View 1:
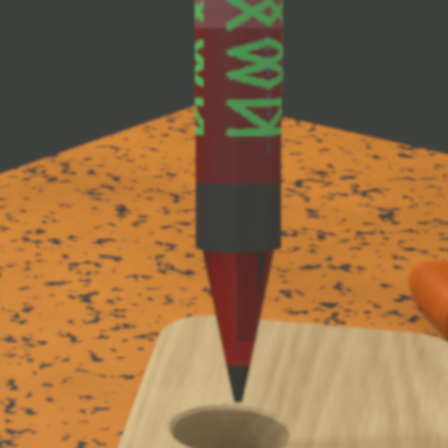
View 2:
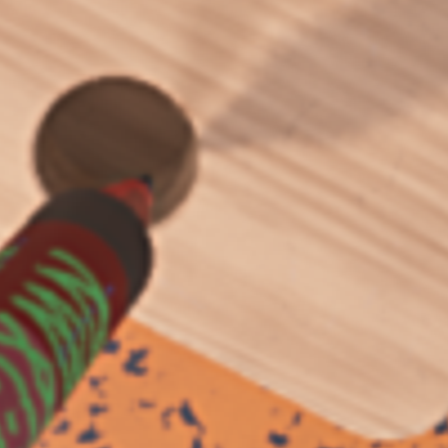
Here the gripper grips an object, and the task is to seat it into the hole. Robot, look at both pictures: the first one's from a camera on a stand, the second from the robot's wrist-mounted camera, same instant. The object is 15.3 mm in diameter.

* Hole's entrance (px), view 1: (231, 429)
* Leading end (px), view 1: (238, 402)
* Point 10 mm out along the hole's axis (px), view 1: (234, 378)
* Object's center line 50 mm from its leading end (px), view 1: (238, 123)
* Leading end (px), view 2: (146, 181)
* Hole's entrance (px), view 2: (116, 157)
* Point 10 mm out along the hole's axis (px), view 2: (114, 183)
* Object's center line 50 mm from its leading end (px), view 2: (32, 321)
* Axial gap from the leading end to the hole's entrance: 7 mm
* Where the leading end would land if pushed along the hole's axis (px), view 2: (147, 162)
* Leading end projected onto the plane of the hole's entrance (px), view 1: (236, 438)
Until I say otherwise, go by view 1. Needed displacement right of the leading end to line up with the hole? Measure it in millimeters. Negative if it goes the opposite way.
-1
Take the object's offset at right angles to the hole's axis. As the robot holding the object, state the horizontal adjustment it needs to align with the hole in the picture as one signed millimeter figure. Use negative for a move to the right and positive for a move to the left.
+1 mm
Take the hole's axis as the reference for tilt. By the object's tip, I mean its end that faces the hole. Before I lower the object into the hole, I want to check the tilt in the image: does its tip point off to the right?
Yes
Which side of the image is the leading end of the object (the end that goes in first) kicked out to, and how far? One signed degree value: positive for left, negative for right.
-3°
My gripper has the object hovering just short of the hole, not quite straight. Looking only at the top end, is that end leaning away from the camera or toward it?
Away from the camera.
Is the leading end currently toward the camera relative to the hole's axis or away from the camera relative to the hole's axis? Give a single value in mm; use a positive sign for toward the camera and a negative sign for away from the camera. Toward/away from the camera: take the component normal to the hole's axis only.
4
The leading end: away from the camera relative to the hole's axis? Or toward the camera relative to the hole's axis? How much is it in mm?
Toward, 4 mm
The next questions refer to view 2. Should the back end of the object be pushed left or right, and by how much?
Right, 13°
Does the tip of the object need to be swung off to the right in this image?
No.
